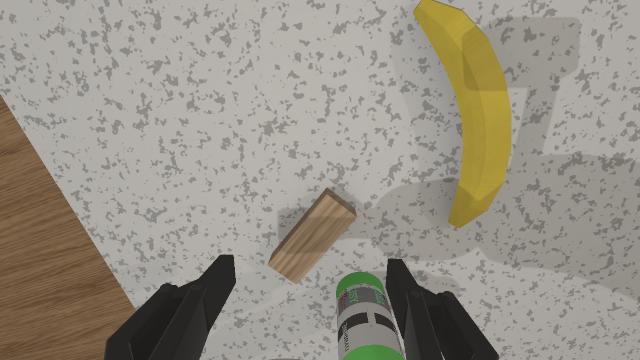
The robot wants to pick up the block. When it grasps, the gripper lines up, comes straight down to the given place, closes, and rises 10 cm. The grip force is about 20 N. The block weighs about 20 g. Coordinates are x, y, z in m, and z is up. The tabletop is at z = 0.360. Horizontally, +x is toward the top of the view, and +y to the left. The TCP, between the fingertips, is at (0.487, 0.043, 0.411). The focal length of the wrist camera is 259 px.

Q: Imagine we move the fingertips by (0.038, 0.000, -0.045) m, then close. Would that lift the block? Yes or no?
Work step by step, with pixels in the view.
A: Open fingertips: (252, 187) and (377, 189)
Their height above the table: 0.006 m
Way in: clear.
The fingers overlap it by 0.010 m from their tips.
They only catch its edge, so the first finger pushes it aside.
Answer: No
